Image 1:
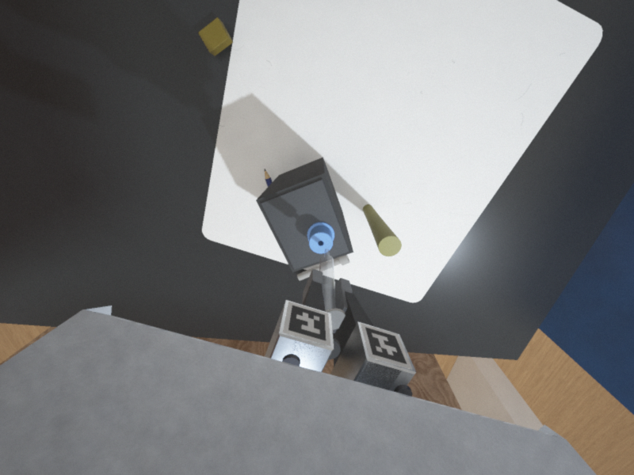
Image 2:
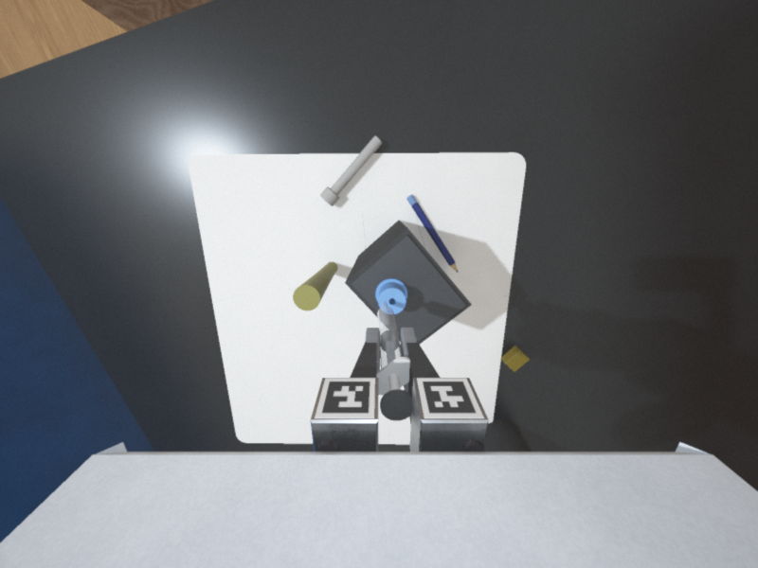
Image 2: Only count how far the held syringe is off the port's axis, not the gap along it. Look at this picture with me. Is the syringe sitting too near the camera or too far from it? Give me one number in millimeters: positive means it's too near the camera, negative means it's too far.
+1.4 mm
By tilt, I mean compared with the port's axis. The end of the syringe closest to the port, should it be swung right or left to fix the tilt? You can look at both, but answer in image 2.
It should be swung right.
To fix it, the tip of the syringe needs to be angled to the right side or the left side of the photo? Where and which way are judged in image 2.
It needs to be angled to the right side.
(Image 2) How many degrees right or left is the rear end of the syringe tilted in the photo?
2° right.
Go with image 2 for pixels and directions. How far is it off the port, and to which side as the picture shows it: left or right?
5.1 mm to the left
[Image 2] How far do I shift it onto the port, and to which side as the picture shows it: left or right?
5.1 mm to the right
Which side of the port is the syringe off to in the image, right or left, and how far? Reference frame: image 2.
Left, 5.1 mm
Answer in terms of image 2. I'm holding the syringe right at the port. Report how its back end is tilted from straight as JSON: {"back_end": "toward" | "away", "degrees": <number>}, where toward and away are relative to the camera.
{"back_end": "away", "degrees": 2}
